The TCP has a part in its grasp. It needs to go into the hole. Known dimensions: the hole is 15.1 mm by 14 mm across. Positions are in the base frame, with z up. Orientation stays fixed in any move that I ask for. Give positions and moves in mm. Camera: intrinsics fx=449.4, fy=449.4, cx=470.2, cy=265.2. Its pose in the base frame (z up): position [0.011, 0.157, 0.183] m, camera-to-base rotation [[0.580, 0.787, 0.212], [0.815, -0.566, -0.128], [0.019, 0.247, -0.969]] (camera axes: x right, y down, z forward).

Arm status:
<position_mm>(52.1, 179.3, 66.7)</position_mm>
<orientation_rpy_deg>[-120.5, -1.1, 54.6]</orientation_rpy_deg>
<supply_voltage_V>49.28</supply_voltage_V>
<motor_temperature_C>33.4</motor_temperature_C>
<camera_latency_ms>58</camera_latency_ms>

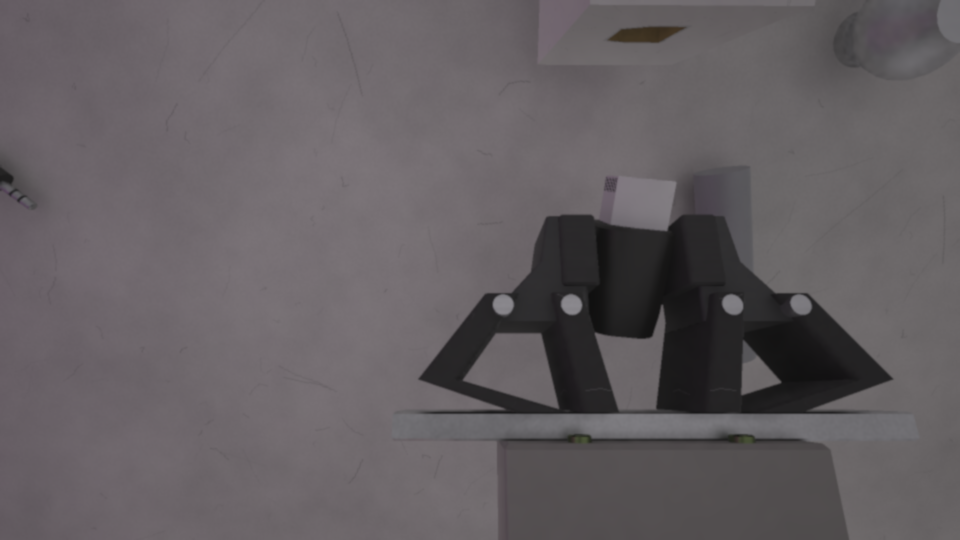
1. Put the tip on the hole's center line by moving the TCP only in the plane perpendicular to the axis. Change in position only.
(-0.7, -1.0, -1.8)
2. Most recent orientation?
[-120.5, -1.1, 54.6]
